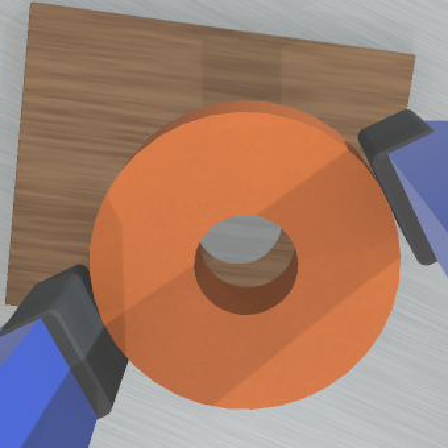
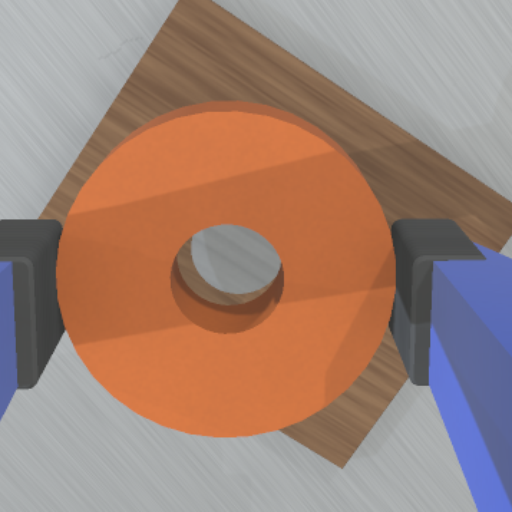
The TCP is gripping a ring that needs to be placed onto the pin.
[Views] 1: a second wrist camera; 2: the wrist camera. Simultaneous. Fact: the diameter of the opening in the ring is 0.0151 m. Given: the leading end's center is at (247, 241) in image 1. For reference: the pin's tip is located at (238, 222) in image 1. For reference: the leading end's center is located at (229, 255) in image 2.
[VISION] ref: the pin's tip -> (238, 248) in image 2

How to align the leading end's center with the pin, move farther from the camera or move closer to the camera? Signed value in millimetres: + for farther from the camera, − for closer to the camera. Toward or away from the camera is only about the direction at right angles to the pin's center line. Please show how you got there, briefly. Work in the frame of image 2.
Image 2: leading end at (229, 255), pin at (238, 248)
Image 1: leading end at (247, 241), pin at (238, 222)
Let g be the gap along the axis, d the offset away from image 2's camera, and s the offset to the right in image 2
s ≈ -1.3 mm
In image 2 it looks 1.1 mm out along the axis: 0.27 g + 0.96 d + 0.02 s = 1.1
In image 1 it looks 2.9 mm out along the axis: 0.27 g - 0.85 d + 0.46 s = 2.9
Solving: g = 8.8 mm, d = -1.3 mm
=> 1.3
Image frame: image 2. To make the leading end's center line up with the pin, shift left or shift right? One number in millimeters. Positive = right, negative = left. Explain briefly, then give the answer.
Leading end at (229, 255), pin at (238, 248)
Gap along the axis ≈ 8.9 mm
Pushed straight on, it lands at (230, 239)
Its miss has a component of 8.7 px left
Scale that way ≈ 6.53 px/mm
Offset = 8.7 / 6.53 = 1.3 mm
=> 1.3
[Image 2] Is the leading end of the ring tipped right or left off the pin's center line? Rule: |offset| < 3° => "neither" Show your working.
Leading end at (229, 255)
10 mm back along its center line: (227, 275)
If it were straight, that would be at (227, 275)
The difference has a component of 0.0 px right
At about 7.47 px/mm, that's 0.0 / 7.47 = 0.0 mm
Its back end leans asin(0.0 / 10) = 0° that way
=> neither
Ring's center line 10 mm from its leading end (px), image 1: (246, 261)
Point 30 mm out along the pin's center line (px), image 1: (231, 282)
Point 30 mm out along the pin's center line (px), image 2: (235, 313)
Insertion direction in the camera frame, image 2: [-0.04, -0.19, 0.98]
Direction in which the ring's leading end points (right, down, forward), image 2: [-0.04, -0.19, 0.98]
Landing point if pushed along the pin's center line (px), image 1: (248, 226)
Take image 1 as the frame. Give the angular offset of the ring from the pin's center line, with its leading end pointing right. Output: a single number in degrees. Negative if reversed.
0
